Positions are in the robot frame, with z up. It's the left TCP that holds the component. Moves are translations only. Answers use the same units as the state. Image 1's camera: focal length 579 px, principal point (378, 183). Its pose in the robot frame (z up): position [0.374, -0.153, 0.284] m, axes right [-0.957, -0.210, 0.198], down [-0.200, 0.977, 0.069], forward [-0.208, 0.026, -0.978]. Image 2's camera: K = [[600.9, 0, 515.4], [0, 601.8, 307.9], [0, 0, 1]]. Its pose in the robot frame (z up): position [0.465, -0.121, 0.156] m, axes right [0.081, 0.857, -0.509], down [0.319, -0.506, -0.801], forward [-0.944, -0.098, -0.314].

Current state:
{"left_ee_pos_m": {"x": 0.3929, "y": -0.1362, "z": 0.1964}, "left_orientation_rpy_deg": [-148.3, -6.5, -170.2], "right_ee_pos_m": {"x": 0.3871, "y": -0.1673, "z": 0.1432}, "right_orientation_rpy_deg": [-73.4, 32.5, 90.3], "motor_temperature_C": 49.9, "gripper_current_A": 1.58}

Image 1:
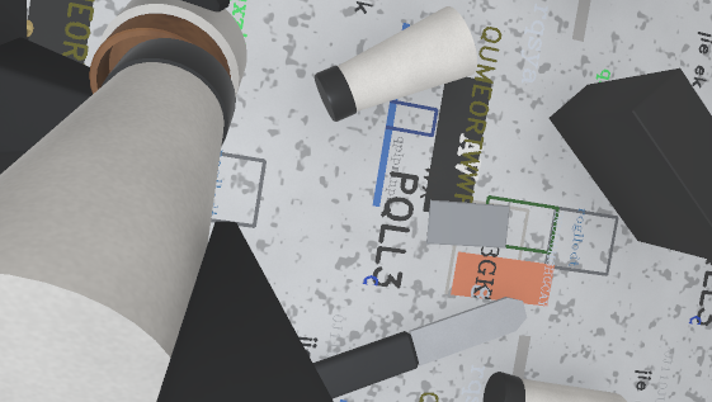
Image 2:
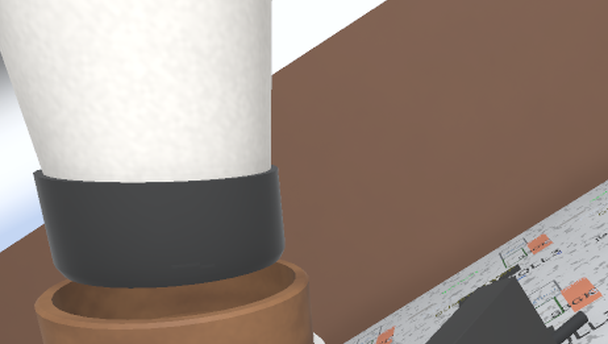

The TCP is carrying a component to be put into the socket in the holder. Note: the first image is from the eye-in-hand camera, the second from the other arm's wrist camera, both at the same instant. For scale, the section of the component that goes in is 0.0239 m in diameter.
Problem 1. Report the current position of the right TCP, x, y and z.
{"x": 0.3871, "y": -0.1673, "z": 0.1432}
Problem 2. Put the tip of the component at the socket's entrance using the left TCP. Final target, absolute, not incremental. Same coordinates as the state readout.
{"x": 0.3971, "y": -0.1354, "z": 0.1940}
